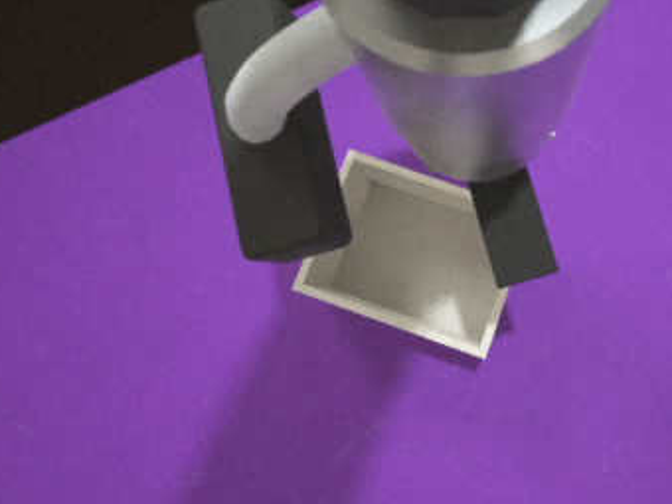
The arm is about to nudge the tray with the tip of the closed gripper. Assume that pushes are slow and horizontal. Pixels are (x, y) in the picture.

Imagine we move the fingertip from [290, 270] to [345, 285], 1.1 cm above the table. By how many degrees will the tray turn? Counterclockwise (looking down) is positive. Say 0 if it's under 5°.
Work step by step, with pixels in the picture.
In the picture, it goes mostly right.
The center of mass is at [421, 256].
The push's line passes below the center of mass.
Pushing right, below the center of mass, turns it counterclockwise.
Answer: 16
